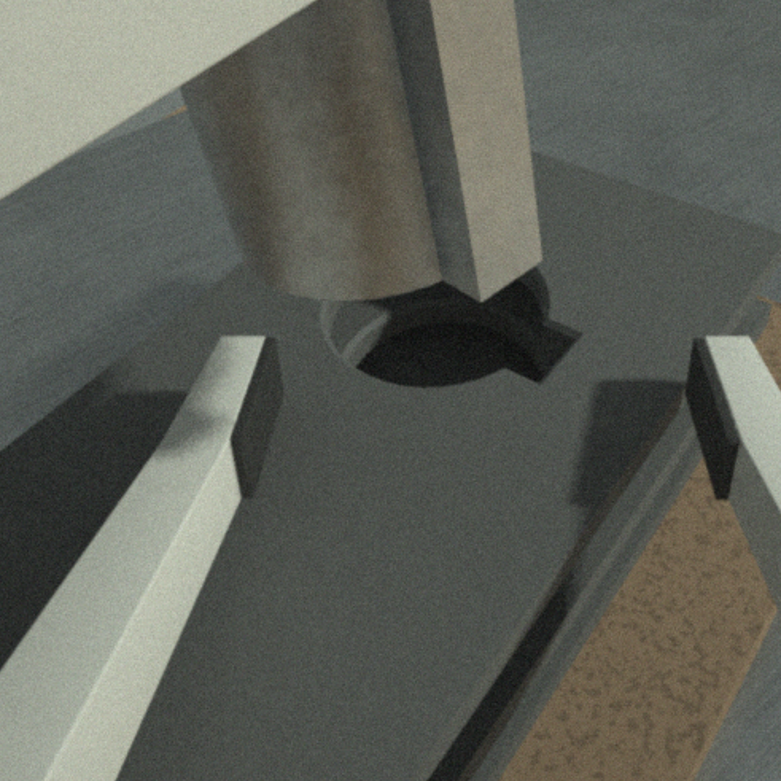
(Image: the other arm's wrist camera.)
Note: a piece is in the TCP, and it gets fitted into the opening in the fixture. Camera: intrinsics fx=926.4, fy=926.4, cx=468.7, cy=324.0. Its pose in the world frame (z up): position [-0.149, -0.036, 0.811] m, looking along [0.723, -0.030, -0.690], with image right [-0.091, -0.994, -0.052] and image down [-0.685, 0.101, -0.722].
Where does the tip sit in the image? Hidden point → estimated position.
(381, 214)

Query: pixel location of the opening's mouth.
(435, 302)

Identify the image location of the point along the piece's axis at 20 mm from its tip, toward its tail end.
(345, 62)

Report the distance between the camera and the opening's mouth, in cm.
16.2 cm

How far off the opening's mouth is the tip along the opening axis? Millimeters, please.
40.2 mm

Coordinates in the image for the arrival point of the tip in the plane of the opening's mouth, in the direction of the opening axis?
(412, 424)

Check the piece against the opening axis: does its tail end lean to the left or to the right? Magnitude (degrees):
Left, 4.5 degrees

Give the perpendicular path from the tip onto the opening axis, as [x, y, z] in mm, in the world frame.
[27.1, -5.3, 0.0]

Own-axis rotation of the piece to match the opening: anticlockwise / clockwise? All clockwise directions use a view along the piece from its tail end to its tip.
Anticlockwise

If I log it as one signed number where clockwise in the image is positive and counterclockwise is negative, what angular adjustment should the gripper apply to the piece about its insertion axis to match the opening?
-12.7°

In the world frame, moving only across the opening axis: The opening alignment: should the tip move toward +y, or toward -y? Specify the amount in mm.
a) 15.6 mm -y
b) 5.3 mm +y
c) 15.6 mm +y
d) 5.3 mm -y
d

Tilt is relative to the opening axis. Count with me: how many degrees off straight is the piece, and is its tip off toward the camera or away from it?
4.2 degrees, toward the camera.

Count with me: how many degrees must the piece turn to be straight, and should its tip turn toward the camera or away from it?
4.2 degrees, away from the camera.

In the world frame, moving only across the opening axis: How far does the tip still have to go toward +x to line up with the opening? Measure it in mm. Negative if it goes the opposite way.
27.1

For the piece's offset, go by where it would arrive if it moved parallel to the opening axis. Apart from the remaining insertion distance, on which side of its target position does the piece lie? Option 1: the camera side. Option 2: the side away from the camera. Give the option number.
1

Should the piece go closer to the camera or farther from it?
Farther

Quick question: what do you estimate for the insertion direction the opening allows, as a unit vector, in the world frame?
[0.00, 0.00, -1.00]

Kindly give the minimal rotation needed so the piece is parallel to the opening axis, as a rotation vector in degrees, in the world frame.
[5, -4, 0]

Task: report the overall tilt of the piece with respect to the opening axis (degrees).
6.2 degrees
